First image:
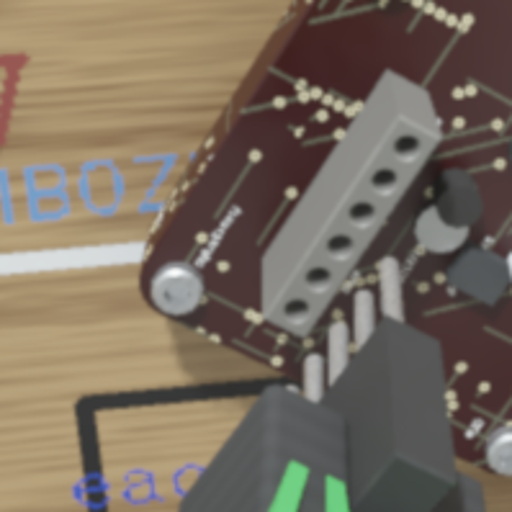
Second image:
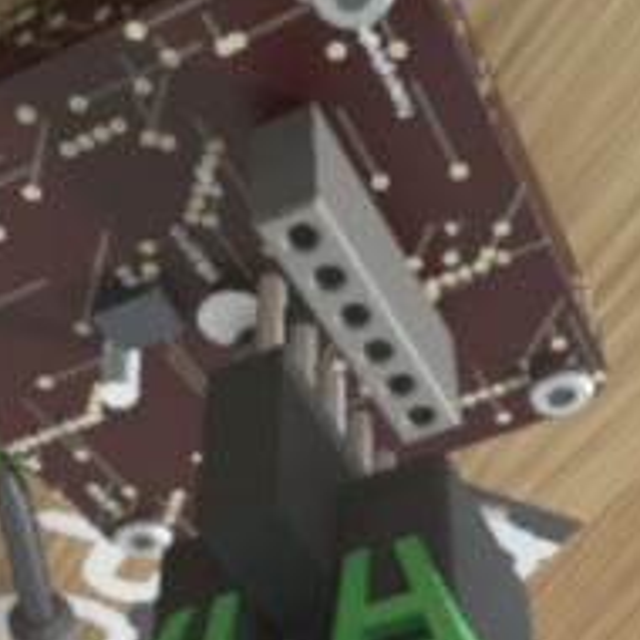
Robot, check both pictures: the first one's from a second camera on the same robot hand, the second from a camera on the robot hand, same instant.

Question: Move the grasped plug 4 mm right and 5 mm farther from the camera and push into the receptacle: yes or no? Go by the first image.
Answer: No. That move goes the wrong way. Swing the grasped plug's back end 4 degrees right and 5 degrees closer to the camera, pivoting on its leading end. Shift the grasped plug 4 mm right and 5 mm closer to the camera. Then push it straight in.
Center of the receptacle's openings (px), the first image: (351, 231)
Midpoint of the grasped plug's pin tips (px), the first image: (326, 346)
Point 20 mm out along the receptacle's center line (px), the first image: (366, 345)
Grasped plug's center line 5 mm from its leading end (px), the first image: (326, 382)
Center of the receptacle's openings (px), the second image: (365, 335)
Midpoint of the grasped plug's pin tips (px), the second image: (344, 398)
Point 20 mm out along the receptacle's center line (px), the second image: (377, 506)
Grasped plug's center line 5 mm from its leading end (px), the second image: (344, 440)
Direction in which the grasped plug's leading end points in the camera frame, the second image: [0.00, -0.80, 0.60]
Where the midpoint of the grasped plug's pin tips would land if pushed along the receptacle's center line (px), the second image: (338, 286)
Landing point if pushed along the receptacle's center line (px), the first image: (320, 271)
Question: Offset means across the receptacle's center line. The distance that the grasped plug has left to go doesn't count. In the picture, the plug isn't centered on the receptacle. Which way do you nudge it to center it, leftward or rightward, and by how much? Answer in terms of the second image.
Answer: Rightward, 2 mm
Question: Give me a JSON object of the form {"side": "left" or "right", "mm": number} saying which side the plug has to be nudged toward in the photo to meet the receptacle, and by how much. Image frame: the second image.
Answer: {"side": "right", "mm": 2}
